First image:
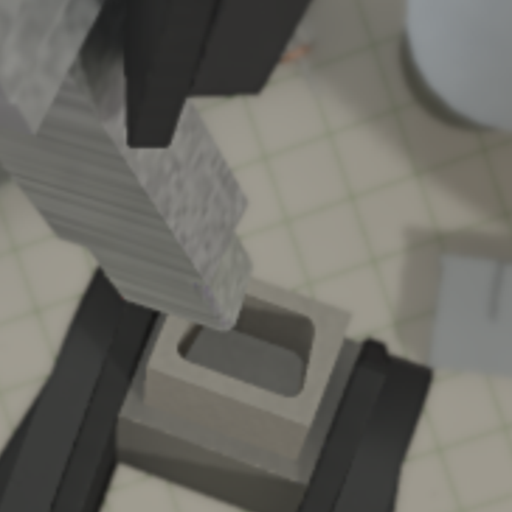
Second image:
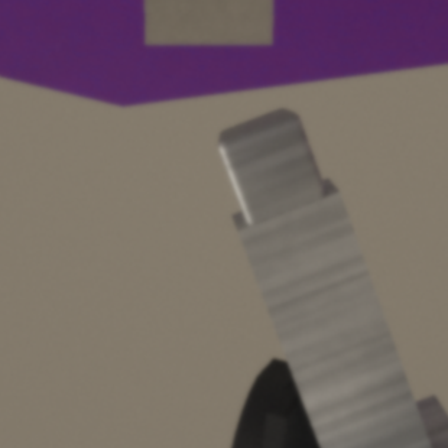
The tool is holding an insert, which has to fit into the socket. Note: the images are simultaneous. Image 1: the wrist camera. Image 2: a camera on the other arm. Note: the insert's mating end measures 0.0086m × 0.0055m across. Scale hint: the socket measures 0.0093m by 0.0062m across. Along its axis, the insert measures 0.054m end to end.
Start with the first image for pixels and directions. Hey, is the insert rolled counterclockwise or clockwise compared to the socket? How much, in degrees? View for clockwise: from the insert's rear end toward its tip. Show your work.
Across its tip, its midline runs from (175, 316) to (209, 248)
Matched to the socket, that would run from (178, 317) to (206, 247)
So it's rolled about 5° clockwise
So: 5 degrees clockwise

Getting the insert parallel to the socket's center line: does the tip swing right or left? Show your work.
Tip at (192, 282)
30 mm back along its center line: (34, 43)
If it were straight, that would be at (218, 96)
The difference has a component of 194.8 px left
At about 18.95 px/mm, that's 194.8 / 18.95 = 10.3 mm
Its rear end leans asin(10.3 / 30) = 20° that way, so its tip points right
So: left

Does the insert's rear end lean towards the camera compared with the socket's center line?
no

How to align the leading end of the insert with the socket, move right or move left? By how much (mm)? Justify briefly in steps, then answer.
Tip at (192, 282), socket at (250, 339)
Gap along the axis ≈ 8.5 mm
Pushed straight in, it lands at (187, 321)
Its miss has a component of 65.4 px left
Scale that way ≈ 14.3 px/mm
Offset = 65.4 / 14.3 = 4.6 mm
So: 4.6 mm right
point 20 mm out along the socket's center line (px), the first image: (274, 242)
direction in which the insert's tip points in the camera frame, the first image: [0.39, 0.35, 0.85]
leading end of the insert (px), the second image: (254, 123)
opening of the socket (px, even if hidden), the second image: (208, 39)
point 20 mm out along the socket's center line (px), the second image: (208, 231)
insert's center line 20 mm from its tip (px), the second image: (319, 298)
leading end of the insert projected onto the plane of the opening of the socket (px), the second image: (255, 39)
